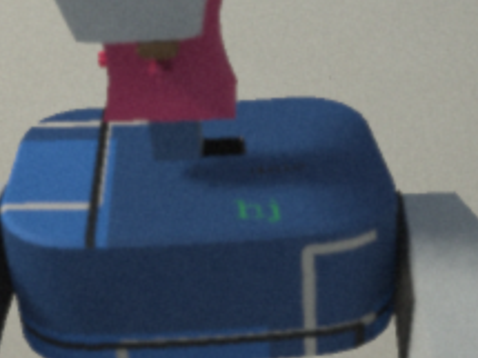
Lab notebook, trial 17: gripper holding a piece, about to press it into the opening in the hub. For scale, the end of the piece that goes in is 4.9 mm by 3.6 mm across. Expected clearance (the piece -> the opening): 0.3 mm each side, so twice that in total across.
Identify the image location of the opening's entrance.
[218, 146]

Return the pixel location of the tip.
[178, 151]

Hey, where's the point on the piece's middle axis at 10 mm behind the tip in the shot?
[167, 69]

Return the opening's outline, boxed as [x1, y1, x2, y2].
[193, 136, 245, 157]

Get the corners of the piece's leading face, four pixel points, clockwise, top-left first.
[157, 142], [203, 140], [201, 160], [153, 161]

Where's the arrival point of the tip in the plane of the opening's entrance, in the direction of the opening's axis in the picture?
[180, 173]

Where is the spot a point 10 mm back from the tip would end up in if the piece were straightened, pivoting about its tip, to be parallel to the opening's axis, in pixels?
[172, 63]

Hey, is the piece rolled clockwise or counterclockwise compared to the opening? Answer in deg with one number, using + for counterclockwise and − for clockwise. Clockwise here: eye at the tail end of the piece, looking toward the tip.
-6.2

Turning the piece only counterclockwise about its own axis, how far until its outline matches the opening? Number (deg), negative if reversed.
6.2

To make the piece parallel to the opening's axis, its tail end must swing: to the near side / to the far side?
Far side

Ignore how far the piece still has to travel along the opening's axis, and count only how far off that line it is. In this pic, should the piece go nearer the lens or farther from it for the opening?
Farther

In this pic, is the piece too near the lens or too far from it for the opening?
Too near

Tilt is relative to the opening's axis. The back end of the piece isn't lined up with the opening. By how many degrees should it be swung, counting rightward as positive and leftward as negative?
+2.5°

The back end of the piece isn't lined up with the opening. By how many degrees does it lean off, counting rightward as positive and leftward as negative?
-2.5°
